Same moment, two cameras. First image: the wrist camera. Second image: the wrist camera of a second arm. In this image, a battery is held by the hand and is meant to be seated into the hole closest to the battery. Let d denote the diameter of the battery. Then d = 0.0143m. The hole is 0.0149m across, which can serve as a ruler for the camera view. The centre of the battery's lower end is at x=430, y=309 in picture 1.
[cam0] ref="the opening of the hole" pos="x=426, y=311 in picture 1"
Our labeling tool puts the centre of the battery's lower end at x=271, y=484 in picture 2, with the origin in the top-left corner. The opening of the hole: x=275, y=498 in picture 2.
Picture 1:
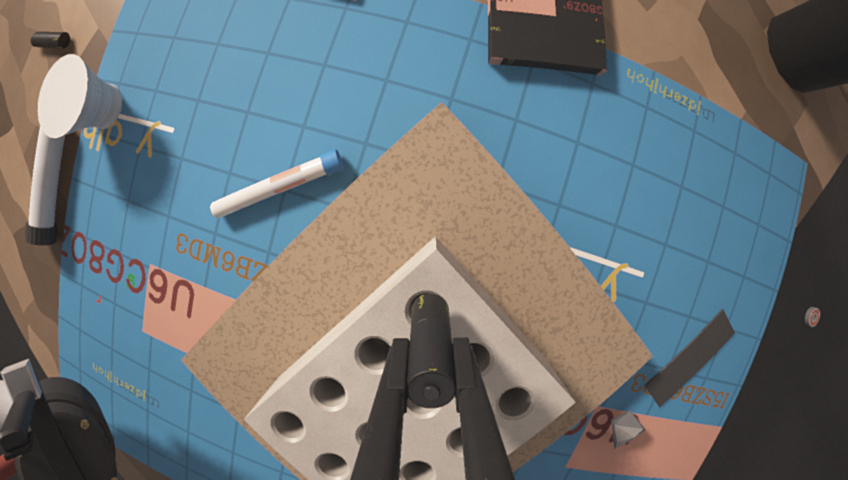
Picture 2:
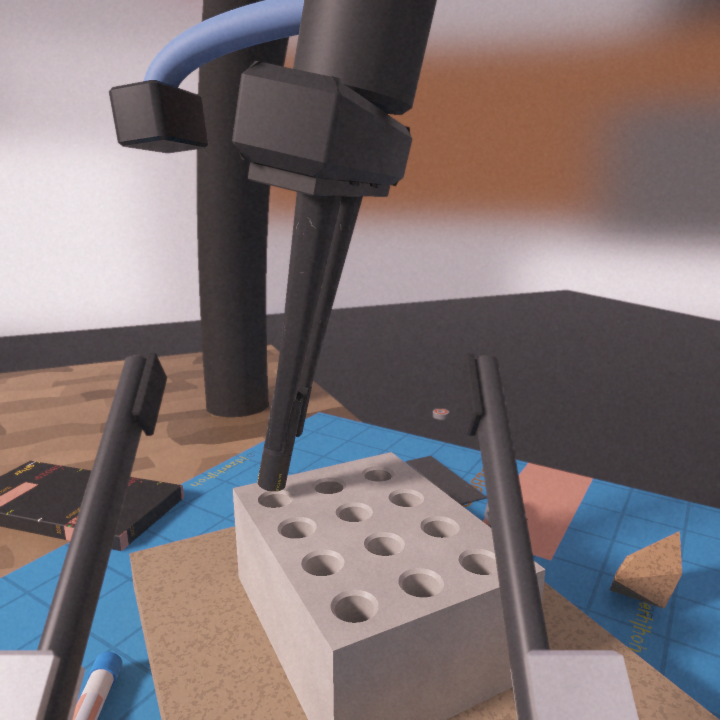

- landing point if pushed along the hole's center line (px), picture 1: x=430, y=305
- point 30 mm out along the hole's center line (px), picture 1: x=425, y=335
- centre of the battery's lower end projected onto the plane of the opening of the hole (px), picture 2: x=271, y=496
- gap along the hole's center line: 6.7 mm

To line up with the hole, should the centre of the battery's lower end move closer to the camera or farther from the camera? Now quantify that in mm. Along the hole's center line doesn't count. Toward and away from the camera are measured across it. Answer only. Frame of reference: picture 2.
closer, 2.6 mm

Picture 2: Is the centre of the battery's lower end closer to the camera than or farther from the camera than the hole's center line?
farther
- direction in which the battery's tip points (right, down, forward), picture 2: [-0.22, 0.92, 0.31]

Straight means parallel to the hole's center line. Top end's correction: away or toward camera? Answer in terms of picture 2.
away
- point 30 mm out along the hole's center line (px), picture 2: x=273, y=443
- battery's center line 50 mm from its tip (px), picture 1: x=431, y=391
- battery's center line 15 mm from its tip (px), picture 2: x=276, y=458

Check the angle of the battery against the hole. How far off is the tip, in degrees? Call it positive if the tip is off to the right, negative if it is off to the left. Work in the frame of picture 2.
-12°

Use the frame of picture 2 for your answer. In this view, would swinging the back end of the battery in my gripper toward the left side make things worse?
No
